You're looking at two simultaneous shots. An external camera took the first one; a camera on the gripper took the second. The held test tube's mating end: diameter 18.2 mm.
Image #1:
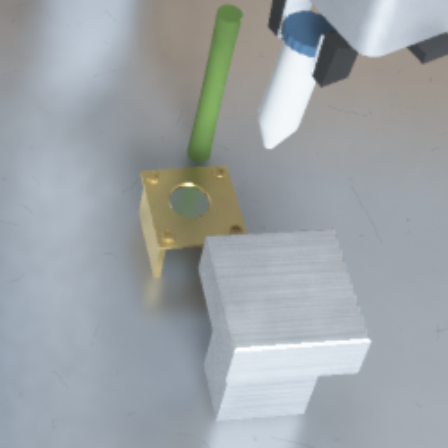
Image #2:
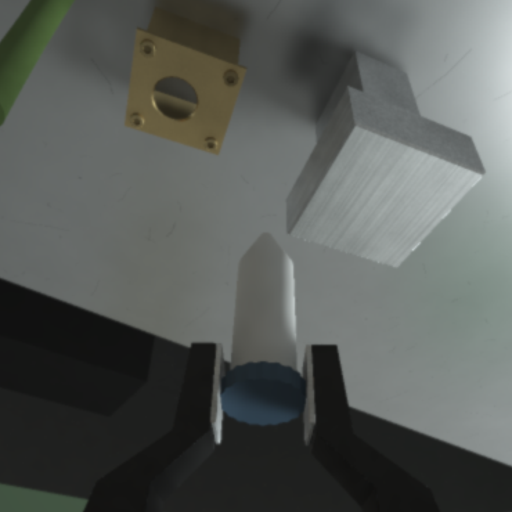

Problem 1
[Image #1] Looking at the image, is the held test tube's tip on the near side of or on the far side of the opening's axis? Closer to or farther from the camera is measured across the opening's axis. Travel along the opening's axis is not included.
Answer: near side

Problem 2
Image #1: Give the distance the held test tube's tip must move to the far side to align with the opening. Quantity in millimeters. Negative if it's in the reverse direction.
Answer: 31.5

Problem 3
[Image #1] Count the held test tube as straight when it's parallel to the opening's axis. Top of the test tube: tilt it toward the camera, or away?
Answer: Toward

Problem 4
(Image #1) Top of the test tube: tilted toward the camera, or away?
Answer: Away

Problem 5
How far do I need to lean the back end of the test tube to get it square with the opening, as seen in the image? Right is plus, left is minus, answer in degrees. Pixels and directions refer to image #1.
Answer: -4°
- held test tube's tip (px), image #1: [268, 145]
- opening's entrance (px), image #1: [189, 200]
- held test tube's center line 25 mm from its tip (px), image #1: [283, 104]
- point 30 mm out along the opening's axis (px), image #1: [198, 161]
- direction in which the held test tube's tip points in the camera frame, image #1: [-0.17, 0.74, 0.64]
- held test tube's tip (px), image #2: [266, 237]
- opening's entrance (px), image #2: [175, 100]
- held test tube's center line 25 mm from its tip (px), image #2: [265, 287]
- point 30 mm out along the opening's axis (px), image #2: [166, 138]
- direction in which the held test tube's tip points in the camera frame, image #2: [0.04, -0.76, 0.65]
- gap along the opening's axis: 87.6 mm
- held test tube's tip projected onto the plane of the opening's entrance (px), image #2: [268, 102]
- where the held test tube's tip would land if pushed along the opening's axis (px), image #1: [234, 265]
